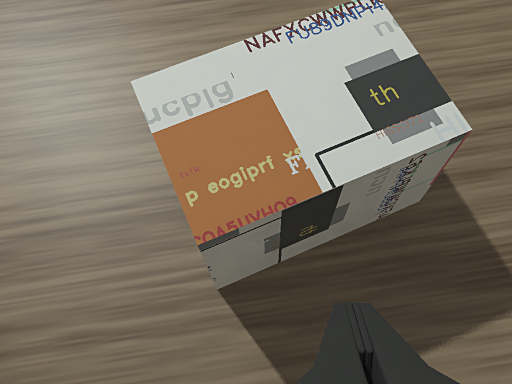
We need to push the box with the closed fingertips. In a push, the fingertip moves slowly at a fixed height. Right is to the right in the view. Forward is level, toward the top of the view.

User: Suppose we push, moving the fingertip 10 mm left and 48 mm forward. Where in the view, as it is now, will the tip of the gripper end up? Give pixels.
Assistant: (306, 165)

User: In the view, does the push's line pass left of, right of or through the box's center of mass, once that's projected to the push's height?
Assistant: Through it

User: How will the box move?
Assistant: It slides along with almost no turn.
